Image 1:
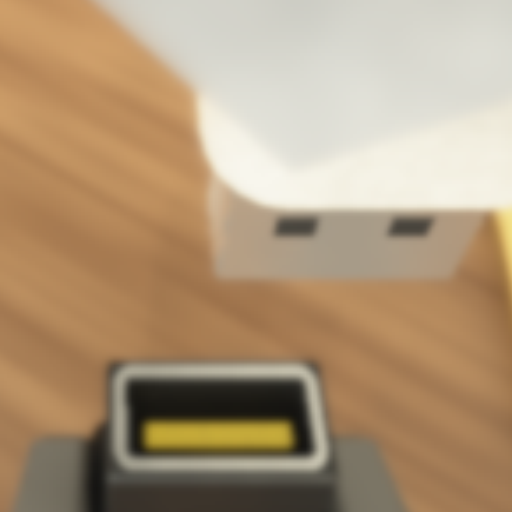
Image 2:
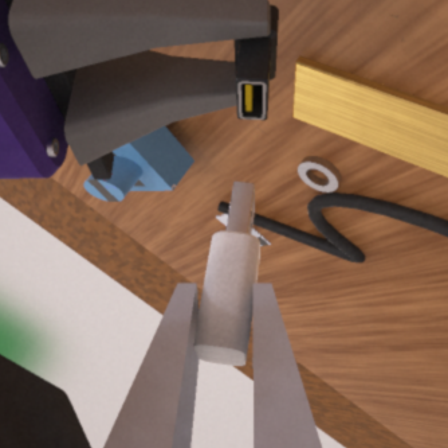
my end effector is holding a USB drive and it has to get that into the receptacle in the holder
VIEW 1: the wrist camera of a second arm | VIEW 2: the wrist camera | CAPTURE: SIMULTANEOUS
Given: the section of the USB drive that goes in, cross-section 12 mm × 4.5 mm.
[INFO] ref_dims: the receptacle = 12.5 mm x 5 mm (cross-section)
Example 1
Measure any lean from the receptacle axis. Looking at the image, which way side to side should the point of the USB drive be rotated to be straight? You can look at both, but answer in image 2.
Left

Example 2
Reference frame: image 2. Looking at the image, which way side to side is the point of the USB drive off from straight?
Right

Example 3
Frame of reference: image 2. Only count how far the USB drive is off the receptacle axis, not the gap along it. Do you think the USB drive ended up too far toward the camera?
No

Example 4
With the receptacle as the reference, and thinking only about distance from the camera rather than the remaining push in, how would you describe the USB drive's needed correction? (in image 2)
Closer to the camera

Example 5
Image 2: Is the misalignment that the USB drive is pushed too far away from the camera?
Yes
